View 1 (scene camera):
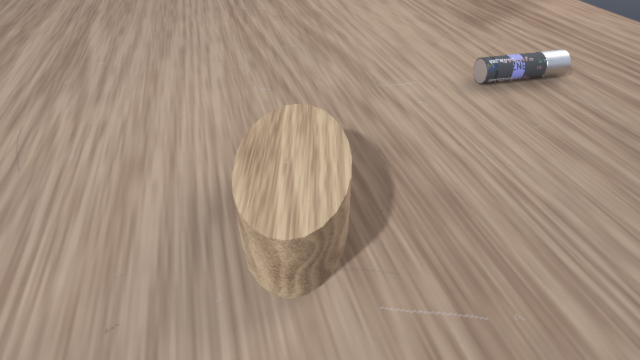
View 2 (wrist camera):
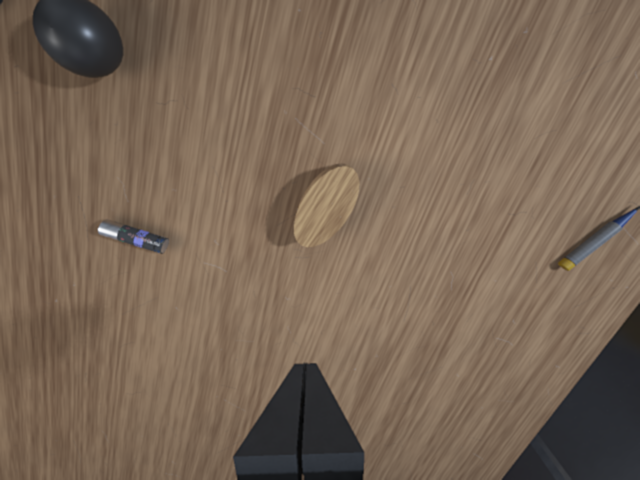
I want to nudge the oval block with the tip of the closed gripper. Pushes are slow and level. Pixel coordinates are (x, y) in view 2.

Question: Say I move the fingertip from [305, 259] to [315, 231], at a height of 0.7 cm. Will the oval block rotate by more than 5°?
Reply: No
